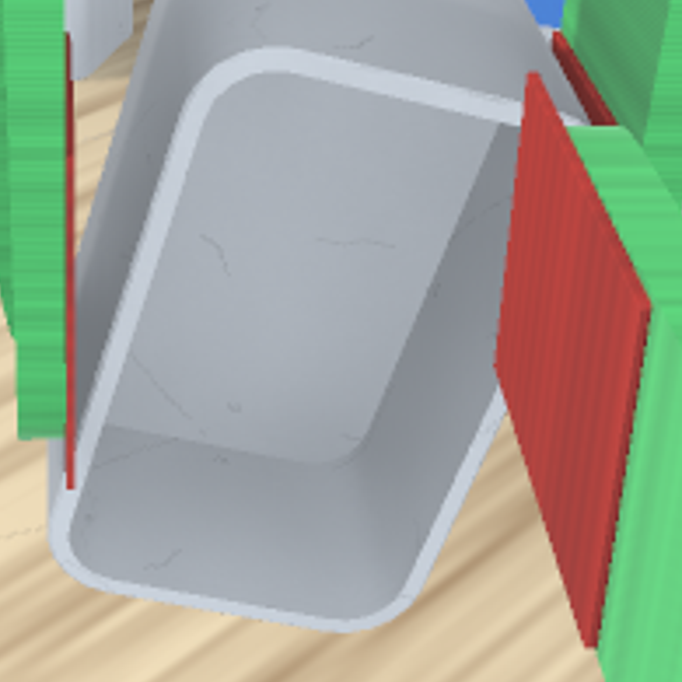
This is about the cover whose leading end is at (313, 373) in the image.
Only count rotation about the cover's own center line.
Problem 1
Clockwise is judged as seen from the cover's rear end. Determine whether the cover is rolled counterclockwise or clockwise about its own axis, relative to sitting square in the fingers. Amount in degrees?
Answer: 14° counterclockwise
